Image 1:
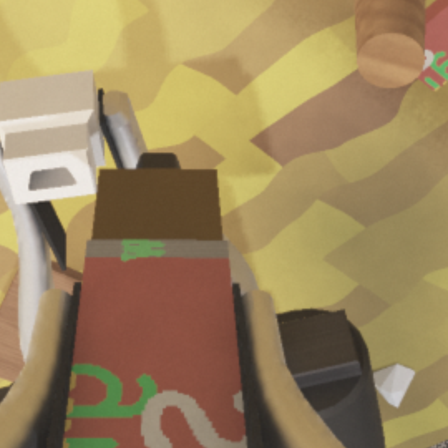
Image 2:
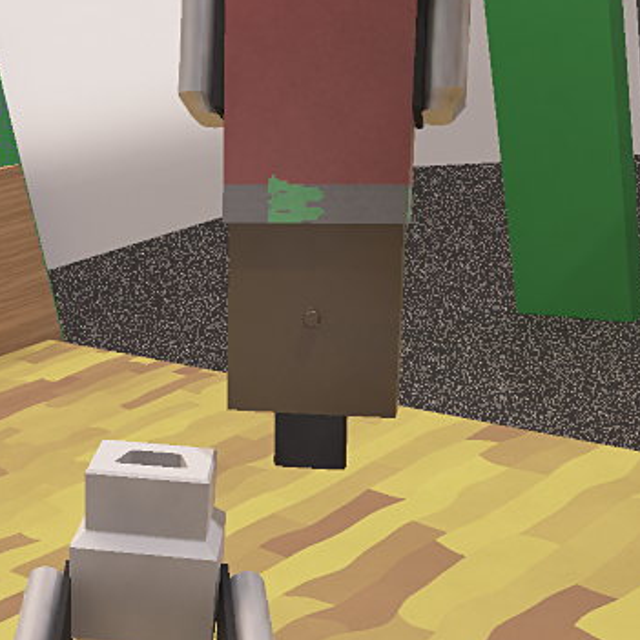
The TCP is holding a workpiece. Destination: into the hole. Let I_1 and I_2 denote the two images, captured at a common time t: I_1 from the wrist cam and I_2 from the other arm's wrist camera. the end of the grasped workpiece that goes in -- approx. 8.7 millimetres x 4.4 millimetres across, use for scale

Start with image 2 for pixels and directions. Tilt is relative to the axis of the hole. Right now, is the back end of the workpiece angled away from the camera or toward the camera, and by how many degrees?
Away from the camera, 9 degrees
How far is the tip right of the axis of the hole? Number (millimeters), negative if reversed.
+19.4
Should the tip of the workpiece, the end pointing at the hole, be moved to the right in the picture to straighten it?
No
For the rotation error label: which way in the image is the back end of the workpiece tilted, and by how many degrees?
Left, 3°
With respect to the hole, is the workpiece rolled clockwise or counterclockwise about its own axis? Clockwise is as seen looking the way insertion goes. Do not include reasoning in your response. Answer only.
clockwise
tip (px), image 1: (158, 162)
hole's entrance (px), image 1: (50, 178)
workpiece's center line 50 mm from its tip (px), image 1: (156, 359)
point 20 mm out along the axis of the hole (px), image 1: (48, 259)
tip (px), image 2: (311, 464)
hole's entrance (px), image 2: (153, 458)
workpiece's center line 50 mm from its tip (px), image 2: (323, 37)
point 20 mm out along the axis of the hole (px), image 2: (159, 300)
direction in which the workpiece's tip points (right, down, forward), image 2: [-0.01, 0.98, 0.18]
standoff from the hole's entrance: 0.7 mm
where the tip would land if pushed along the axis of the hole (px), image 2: (311, 469)
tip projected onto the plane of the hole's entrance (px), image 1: (158, 160)
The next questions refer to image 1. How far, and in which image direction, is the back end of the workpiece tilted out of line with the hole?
4° to the left
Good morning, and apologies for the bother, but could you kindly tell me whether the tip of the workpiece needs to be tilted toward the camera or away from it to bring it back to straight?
Toward
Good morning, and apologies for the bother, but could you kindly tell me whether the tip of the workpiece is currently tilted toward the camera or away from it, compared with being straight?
Away
